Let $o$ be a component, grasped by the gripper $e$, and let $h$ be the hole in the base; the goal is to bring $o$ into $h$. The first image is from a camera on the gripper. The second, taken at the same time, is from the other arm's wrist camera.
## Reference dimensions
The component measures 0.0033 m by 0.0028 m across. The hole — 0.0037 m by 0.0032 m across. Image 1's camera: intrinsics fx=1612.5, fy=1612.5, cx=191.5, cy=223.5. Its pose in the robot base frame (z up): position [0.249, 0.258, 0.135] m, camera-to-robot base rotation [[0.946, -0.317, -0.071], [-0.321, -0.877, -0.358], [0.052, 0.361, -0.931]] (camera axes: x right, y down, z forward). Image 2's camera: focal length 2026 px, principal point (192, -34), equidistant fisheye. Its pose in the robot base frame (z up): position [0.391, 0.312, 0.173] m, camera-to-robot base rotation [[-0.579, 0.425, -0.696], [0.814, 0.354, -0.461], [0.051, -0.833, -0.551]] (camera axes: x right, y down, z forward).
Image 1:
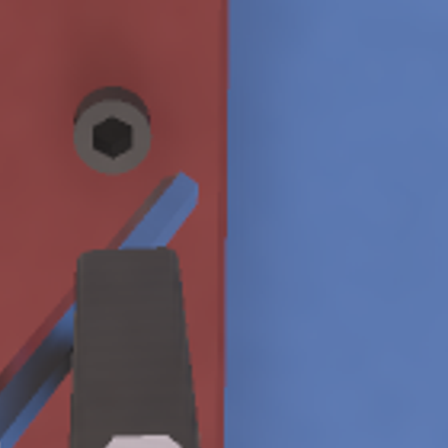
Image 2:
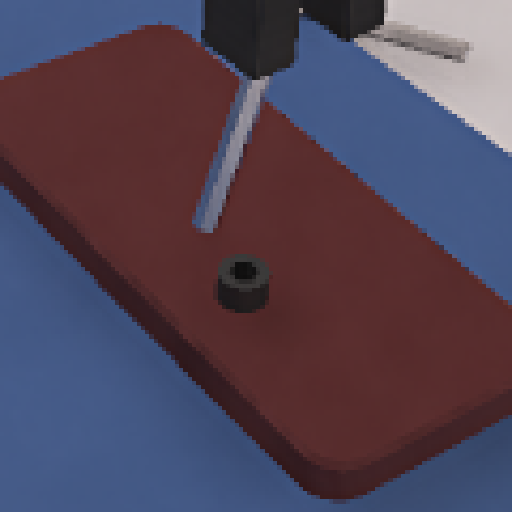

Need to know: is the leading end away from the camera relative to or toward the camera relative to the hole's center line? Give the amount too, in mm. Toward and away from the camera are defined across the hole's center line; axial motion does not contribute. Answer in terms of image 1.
away, 1.9 mm

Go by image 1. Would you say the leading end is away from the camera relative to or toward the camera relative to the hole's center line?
away

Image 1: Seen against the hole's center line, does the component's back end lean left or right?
left

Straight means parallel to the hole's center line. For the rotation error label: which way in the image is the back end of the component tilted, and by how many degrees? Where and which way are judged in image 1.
Left, 20.0°

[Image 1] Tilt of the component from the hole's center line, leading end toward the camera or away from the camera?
toward

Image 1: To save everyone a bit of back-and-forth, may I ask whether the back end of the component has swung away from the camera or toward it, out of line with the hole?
Away

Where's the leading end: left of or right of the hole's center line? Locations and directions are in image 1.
right

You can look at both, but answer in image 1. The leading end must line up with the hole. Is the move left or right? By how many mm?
left, 5.1 mm

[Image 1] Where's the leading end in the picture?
(181, 190)

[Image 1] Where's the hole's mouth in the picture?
(112, 137)

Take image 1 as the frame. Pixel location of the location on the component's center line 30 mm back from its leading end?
(34, 374)

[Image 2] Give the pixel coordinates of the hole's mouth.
(243, 271)

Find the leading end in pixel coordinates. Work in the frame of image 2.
(204, 227)

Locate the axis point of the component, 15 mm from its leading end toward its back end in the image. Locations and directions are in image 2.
(243, 115)

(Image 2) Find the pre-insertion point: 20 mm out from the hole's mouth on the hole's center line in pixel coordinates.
(255, 142)

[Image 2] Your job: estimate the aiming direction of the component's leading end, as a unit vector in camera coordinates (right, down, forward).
[-0.29, 0.90, 0.31]

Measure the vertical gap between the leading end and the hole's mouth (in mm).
8.3 mm

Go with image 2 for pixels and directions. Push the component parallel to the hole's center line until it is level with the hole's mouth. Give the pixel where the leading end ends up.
(200, 279)

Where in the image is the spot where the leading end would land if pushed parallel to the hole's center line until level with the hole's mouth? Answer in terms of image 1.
(176, 155)

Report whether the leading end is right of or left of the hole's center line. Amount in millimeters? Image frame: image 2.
left, 5.0 mm

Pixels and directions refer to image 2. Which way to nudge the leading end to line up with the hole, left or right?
right
